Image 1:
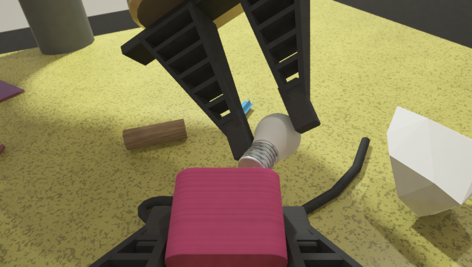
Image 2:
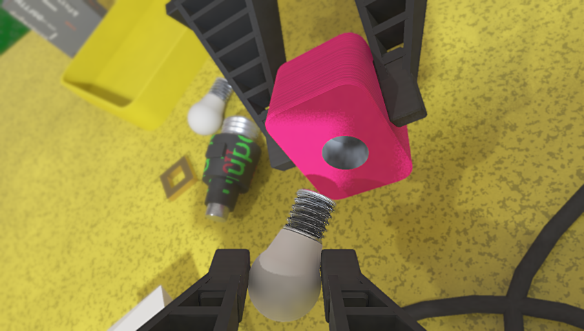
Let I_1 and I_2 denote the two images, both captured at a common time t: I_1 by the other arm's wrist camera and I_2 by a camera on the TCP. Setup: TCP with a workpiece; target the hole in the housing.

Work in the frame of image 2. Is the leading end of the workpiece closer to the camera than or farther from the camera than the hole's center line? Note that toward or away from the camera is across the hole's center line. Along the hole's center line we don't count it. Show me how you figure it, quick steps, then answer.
Image 2: leading end at [317, 196], hole at [345, 153]
Image 1: leading end at [251, 170], hole at [227, 203]
Let g be the gap along the axis, d the offset away from image 2's camera, and s the offset to the right in image 2
s ≈ -7.1 mm
In image 2 it looks 12.2 mm out along the axis: 0.69 g + 0.72 d + 0.03 s = 12.2
In image 1 it looks 11.8 mm out along the axis: 0.88 g - 0.4 d - 0.26 s = 11.8
Solving: g = 13.3 mm, d = 4.5 mm
Answer: farther
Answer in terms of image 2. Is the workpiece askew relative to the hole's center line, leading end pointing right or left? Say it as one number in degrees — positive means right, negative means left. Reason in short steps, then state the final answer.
Leading end at [317, 196]
30 mm back along its center line: [276, 302]
If it were straight, that would be at [309, 297]
The difference has a component of 36.2 px left
At about 4.09 px/mm, that's 36.2 / 4.09 = 8.9 mm
Its tail end leans asin(8.9 / 30) = 17° that way, so its leading end points right
Answer: 17
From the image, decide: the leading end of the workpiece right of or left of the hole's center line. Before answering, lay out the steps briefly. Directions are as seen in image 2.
Leading end at [317, 196], hole at [345, 153]
Gap along the axis ≈ 13.3 mm
Pushed straight in, it lands at [320, 163]
Its miss has a component of 24.1 px left
Scale that way ≈ 3.4 px/mm
Offset = 24.1 / 3.4 = 7.1 mm
Answer: left
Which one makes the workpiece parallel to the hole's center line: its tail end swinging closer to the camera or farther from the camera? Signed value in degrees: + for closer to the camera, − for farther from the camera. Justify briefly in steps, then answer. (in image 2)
If it were straight, the workpiece would be seen about 50° from end-on
It's seen about 78° from end-on
Its tail end leans 78 - 50 = 28° farther from the camera, so its leading end points closer to the camera
Answer: 28
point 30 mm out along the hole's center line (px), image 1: [228, 135]
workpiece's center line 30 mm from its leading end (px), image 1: [282, 129]
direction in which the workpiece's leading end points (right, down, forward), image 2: [0.37, -0.90, 0.25]
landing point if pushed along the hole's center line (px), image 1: [252, 203]
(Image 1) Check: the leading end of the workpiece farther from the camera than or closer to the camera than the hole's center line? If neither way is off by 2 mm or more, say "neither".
neither
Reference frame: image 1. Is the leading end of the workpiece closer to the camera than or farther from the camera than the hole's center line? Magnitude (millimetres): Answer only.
farther, 0.3 mm
